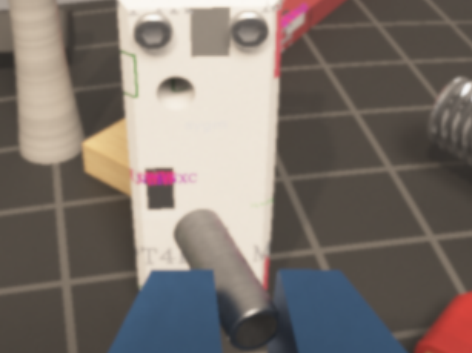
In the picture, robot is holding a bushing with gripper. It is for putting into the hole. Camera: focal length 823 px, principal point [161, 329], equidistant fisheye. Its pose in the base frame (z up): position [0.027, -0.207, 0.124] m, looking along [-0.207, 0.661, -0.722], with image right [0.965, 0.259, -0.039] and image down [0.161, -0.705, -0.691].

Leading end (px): [197, 229]
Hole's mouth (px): [175, 93]
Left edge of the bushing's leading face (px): [173, 235]
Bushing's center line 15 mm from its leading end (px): [243, 308]
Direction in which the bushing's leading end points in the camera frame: [-0.32, -0.67, 0.67]
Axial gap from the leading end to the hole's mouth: 42.7 mm
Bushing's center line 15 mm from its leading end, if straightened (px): [201, 314]
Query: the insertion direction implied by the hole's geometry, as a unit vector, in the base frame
[-0.26, 0.97, 0.00]
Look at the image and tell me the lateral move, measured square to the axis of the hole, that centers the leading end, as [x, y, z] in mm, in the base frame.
[-2.1, -0.6, -4.9]
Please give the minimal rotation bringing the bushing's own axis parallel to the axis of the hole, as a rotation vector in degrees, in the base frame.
[0, 0, -18]
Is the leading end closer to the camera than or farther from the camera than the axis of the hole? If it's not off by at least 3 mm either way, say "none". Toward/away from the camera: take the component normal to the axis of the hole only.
Closer
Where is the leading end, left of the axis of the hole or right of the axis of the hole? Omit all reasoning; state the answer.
Right
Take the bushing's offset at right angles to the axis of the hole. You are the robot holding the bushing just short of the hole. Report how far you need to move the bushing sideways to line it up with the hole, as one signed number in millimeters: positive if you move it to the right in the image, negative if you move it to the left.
-2.3 mm
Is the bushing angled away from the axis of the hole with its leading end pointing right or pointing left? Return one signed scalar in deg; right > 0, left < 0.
-18
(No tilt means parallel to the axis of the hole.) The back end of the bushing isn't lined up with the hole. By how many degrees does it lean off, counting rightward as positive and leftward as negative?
+18°
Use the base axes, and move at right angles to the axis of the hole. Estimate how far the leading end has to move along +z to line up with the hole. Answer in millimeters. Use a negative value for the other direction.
-4.9
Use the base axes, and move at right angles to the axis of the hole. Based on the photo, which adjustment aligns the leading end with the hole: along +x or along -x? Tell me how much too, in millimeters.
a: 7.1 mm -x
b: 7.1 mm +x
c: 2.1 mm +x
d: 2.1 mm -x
d
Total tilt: 18°
